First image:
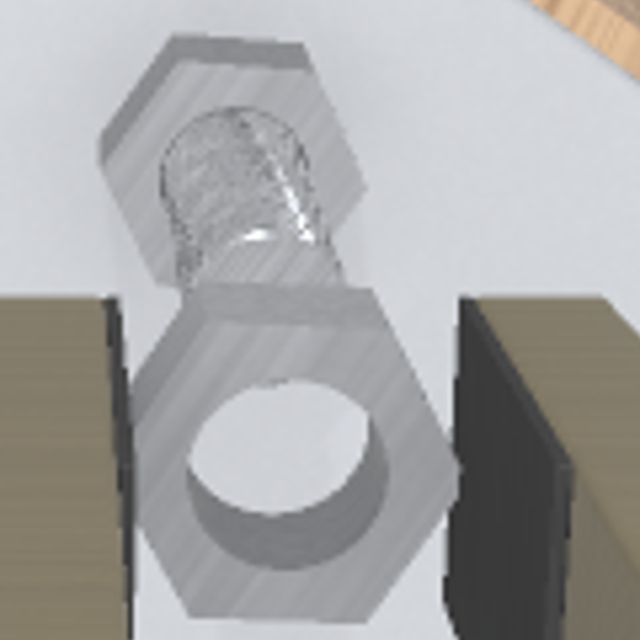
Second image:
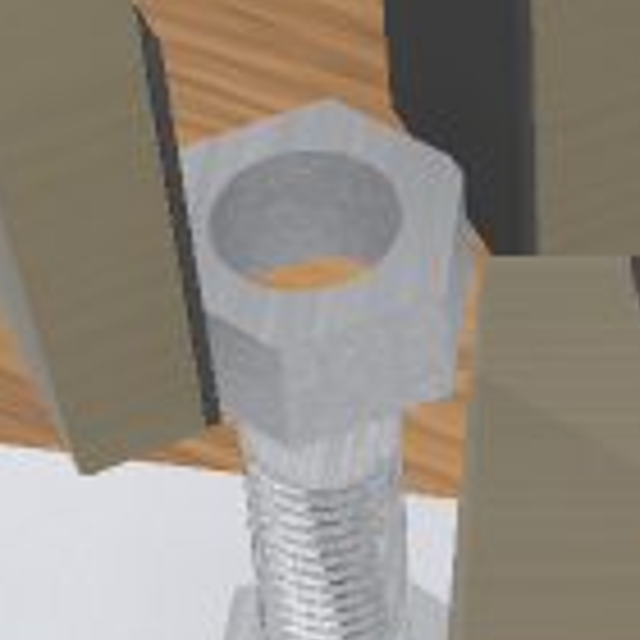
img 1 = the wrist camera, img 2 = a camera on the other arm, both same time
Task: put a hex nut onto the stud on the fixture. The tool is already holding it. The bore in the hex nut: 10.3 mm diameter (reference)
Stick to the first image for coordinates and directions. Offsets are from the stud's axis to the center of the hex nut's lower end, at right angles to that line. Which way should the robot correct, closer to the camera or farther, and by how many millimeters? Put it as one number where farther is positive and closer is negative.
-2.1 mm
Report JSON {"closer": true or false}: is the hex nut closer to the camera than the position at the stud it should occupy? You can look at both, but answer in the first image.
{"closer": false}
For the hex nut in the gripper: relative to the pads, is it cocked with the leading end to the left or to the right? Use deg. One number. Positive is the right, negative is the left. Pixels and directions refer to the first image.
0
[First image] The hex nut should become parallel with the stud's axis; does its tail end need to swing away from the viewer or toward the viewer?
away
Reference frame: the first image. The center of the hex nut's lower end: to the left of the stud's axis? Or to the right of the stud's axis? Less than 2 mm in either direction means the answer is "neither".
neither
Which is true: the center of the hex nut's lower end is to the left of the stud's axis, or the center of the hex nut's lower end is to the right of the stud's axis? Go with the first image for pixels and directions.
left
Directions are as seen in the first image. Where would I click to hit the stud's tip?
(267, 311)
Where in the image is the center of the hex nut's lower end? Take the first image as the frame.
(274, 424)
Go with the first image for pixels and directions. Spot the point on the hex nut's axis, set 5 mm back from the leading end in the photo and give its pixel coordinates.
(282, 454)
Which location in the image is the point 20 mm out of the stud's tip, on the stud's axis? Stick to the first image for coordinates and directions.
(300, 440)
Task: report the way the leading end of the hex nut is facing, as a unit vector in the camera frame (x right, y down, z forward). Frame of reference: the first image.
[0.00, -0.31, 0.95]
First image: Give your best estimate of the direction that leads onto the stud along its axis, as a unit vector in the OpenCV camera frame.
[0.00, -0.37, 0.93]
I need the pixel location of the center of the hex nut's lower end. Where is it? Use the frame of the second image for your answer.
(317, 325)
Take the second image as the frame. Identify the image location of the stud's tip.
(319, 420)
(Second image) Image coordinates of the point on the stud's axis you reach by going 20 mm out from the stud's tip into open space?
(302, 197)
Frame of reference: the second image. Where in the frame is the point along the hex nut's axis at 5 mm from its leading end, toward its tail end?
(310, 263)
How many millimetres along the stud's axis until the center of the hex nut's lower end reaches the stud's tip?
12.0 mm
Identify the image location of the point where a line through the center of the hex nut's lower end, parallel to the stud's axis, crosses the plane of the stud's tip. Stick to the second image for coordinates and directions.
(327, 452)
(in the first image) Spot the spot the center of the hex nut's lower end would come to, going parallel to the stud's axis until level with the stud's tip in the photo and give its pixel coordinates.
(256, 348)
